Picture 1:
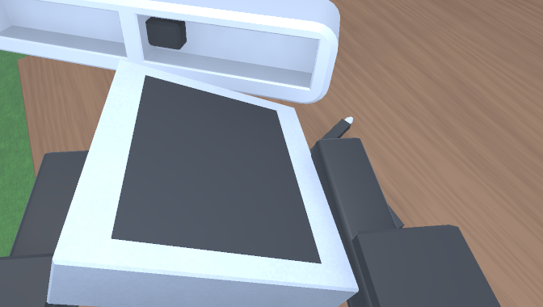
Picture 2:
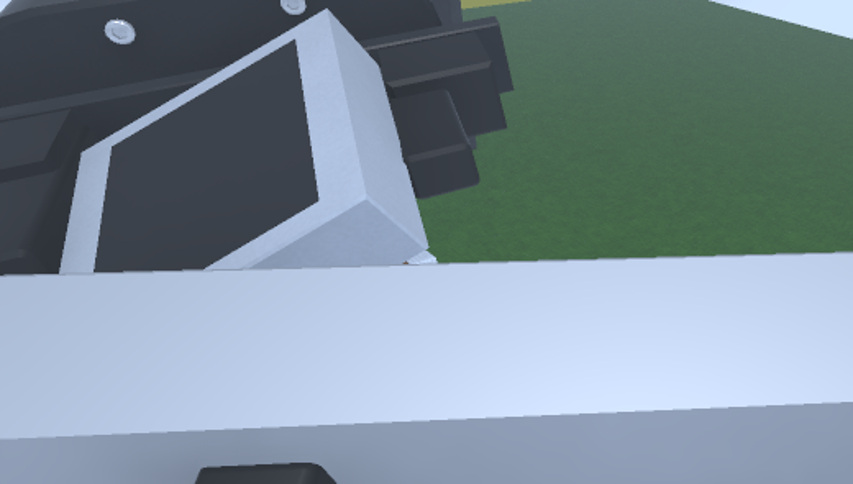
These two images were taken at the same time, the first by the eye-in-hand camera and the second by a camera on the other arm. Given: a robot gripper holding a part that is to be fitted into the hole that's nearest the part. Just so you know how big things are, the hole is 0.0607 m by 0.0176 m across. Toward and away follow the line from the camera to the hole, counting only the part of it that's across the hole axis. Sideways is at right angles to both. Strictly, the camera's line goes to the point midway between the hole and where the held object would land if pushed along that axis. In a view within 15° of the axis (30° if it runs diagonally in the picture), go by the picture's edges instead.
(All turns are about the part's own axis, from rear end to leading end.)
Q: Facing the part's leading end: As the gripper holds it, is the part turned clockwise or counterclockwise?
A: Counterclockwise
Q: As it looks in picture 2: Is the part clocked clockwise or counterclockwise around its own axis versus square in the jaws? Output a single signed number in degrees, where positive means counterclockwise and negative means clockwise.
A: 20.9
